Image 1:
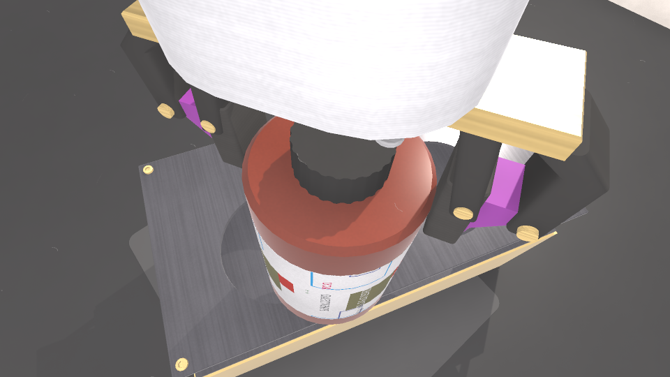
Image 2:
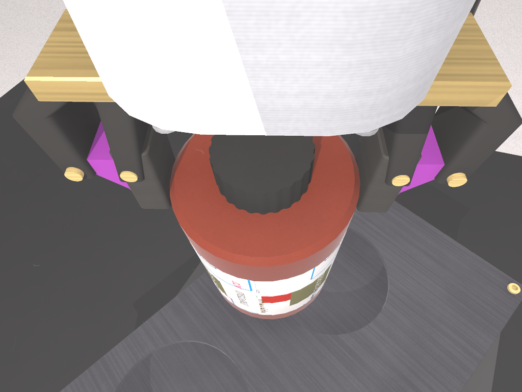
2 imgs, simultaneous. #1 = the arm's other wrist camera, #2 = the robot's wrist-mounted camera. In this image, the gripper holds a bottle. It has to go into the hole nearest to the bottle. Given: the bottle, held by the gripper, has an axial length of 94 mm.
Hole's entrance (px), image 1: [279, 242]
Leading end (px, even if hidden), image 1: [329, 262]
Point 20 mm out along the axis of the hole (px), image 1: [274, 229]
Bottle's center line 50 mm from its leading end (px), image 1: [334, 213]
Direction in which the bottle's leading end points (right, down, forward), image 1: [-0.06, 0.55, 0.83]
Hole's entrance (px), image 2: [326, 272]
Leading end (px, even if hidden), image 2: [269, 259]
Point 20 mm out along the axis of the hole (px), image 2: [330, 255]
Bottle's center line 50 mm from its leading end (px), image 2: [266, 217]
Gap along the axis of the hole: 10 mm
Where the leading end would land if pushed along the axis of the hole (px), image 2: [270, 268]
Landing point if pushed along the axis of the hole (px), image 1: [329, 267]

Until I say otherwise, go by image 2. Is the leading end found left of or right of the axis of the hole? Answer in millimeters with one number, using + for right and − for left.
-31

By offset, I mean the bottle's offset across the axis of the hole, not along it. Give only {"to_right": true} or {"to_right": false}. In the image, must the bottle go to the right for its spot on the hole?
{"to_right": true}

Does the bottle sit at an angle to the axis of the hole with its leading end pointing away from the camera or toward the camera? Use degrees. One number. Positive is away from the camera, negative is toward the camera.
7

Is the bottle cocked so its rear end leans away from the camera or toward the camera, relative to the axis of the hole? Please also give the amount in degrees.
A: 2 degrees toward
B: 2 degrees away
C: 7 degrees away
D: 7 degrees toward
D

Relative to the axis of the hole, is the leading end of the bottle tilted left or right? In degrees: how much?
Left, 1 degree

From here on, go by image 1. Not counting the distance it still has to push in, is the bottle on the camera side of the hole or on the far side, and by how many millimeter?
On the camera side, 20 mm.

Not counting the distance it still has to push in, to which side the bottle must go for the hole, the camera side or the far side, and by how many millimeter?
To the far side, 20 mm.
